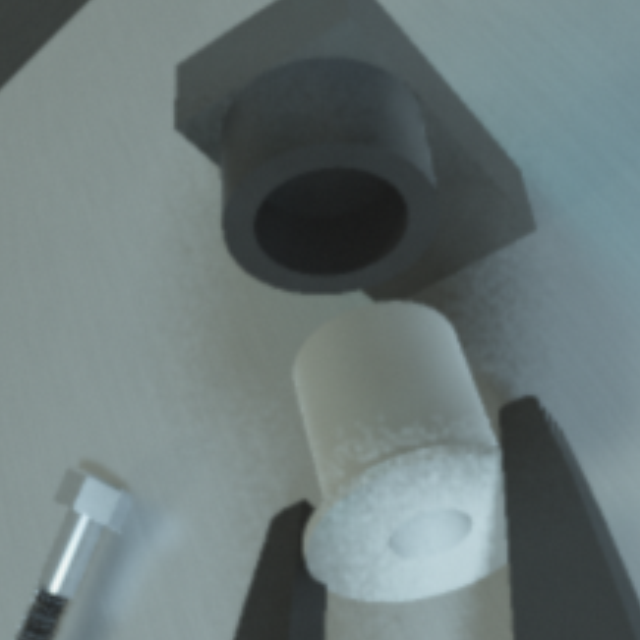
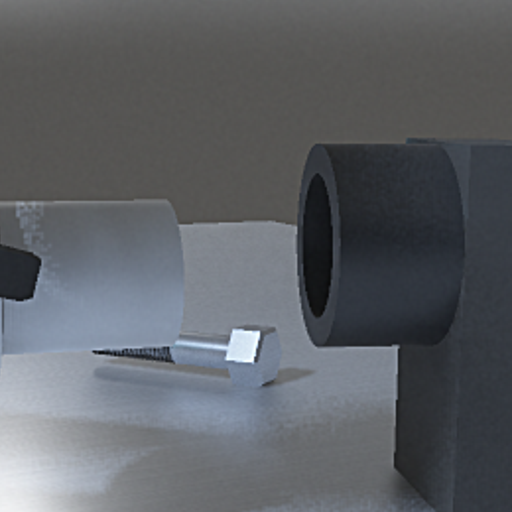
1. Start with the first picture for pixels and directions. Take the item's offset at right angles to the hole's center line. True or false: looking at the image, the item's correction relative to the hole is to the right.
False
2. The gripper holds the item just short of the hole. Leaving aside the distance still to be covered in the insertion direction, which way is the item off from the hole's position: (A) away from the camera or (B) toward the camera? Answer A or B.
A
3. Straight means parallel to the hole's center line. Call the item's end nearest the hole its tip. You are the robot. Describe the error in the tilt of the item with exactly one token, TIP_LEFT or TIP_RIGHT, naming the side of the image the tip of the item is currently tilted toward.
TIP_LEFT
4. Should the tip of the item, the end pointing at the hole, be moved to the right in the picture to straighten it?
Yes
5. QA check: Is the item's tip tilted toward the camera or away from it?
The tip is tilted 4° away from the camera.
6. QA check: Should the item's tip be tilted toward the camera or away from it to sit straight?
The tip should be tilted 4° toward the camera.
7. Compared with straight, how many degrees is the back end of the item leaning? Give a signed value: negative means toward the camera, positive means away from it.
-4°
